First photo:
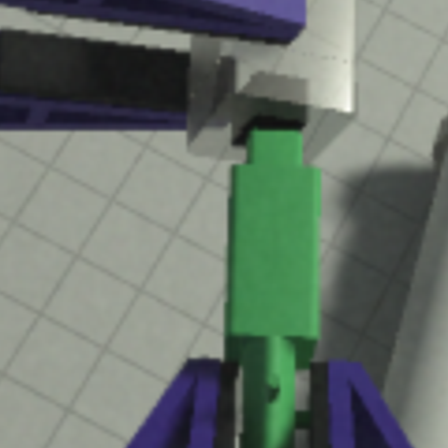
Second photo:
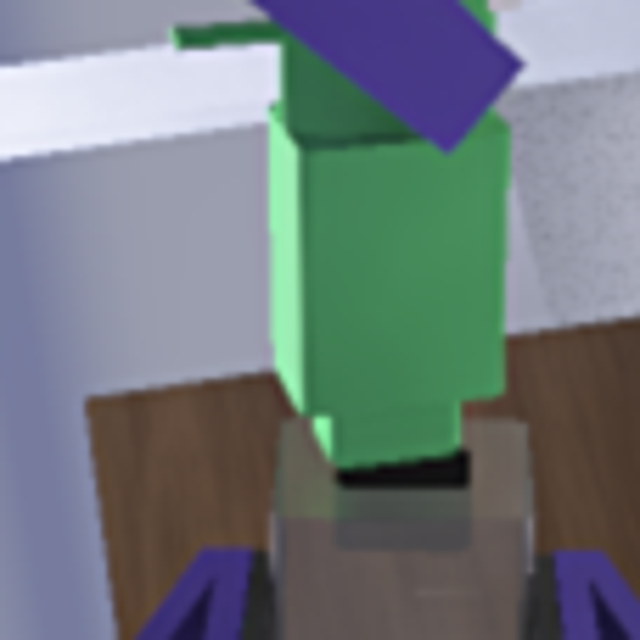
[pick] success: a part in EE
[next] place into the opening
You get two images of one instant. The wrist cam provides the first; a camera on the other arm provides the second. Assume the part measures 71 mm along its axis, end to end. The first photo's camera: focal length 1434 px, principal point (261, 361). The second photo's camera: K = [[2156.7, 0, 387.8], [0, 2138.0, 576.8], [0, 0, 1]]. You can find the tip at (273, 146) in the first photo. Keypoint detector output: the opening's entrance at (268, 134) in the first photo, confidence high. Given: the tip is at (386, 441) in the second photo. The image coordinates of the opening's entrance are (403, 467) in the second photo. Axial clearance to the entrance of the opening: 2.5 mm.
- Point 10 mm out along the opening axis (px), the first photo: (266, 199)
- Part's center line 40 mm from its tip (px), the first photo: (267, 419)
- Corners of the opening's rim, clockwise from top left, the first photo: (254, 113), (309, 122), (280, 154), (228, 146)
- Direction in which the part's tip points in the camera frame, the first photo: [0.02, -0.97, 0.25]
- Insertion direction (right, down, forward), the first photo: [0.02, -0.97, 0.25]
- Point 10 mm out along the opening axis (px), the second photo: (404, 368)
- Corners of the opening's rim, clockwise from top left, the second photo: (337, 445), (470, 446), (472, 490), (334, 488)
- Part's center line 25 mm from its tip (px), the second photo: (387, 181)
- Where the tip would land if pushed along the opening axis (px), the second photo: (386, 465)
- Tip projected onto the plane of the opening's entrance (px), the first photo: (274, 130)

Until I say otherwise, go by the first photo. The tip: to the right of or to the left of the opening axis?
Right

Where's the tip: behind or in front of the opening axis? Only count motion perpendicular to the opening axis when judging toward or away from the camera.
In front

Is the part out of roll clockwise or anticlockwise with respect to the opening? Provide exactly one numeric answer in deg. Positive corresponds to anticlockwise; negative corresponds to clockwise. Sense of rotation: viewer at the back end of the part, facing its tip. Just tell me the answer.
16
